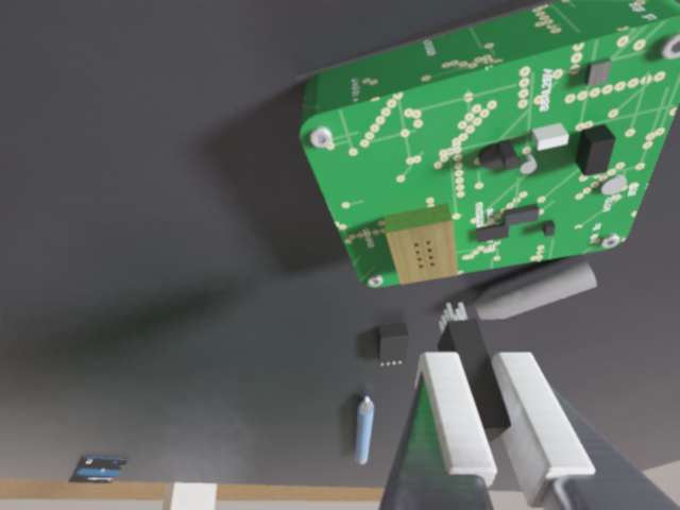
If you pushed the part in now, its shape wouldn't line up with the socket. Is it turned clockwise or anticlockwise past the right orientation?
It's turned clockwise past it.
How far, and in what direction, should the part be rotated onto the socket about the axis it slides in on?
16.5 degrees counterclockwise
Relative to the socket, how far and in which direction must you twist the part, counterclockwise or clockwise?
Twist it 16.5° counterclockwise.
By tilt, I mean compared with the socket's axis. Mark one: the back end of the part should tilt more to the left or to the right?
left
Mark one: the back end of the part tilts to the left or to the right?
right
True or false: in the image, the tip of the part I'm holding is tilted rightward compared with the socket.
False
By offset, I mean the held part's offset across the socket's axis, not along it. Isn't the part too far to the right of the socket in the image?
Yes
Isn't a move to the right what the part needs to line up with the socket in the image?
No
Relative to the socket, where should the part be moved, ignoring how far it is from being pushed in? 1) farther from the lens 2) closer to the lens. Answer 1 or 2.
2
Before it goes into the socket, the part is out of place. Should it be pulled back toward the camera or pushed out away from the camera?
Pulled back
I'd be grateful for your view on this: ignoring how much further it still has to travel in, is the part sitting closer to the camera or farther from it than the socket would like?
farther
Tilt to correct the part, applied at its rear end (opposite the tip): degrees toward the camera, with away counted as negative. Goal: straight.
3.3°
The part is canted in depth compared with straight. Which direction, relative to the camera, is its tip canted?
Toward the camera
